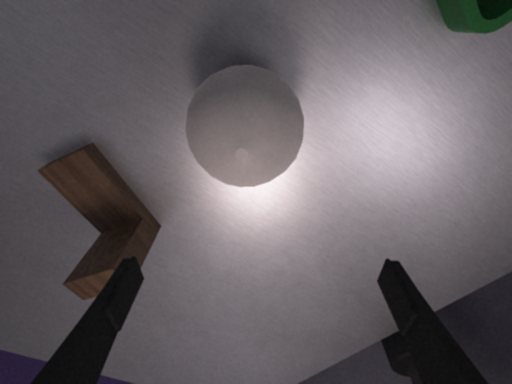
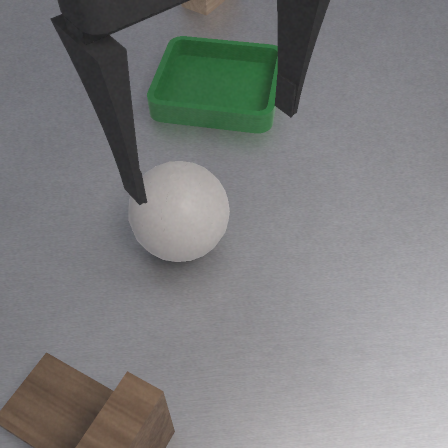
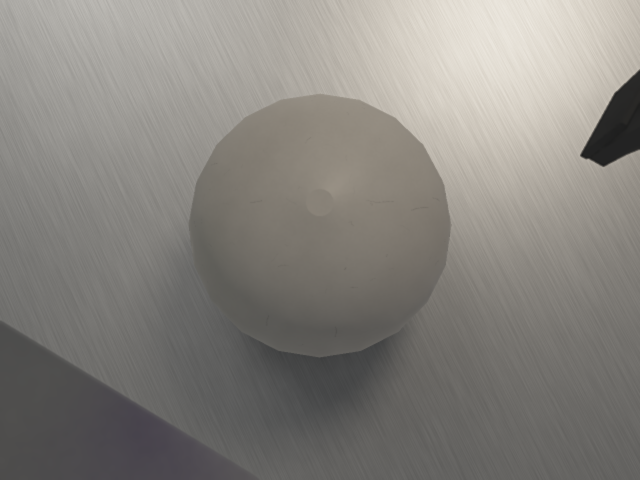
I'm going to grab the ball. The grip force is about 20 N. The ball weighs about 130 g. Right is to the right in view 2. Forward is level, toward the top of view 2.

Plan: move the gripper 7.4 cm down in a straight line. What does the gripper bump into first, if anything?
Nothing
